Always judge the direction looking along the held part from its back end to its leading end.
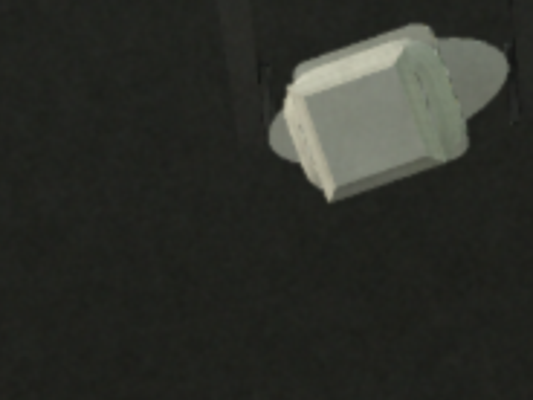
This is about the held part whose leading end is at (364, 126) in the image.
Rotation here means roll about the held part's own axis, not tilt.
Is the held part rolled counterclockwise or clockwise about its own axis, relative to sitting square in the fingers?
clockwise
